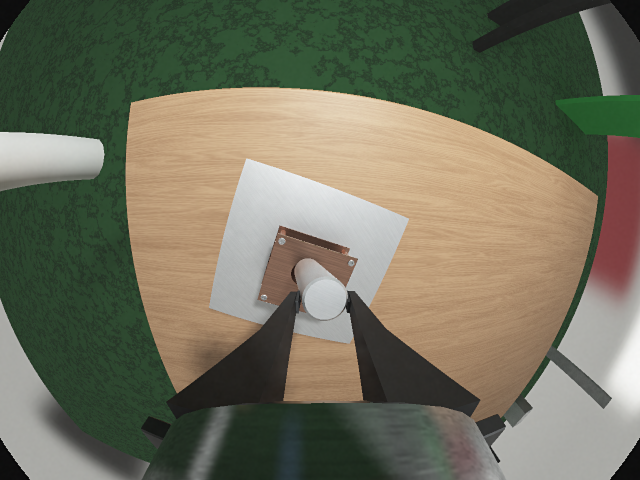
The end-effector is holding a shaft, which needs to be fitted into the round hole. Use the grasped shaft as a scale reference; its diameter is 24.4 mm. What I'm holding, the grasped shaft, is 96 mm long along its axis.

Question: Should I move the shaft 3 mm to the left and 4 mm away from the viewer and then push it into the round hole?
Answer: Not yet. Swing the shaft's rear end 4° to the left and 14° away from the viewer, pivoting on its tip. Then make that move, and guide it straight in.

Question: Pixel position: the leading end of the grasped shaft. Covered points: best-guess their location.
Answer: (307, 271)

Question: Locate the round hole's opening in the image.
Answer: (304, 274)

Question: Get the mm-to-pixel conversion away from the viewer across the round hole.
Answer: 1.0

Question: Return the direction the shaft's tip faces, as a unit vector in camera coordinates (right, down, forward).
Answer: [-0.15, -0.02, 0.99]

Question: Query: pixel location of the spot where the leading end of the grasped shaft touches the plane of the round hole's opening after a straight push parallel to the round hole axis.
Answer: (307, 269)

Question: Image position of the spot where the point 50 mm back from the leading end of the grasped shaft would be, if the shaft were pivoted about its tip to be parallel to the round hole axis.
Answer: (312, 298)

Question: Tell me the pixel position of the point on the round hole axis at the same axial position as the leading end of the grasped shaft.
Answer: (305, 275)
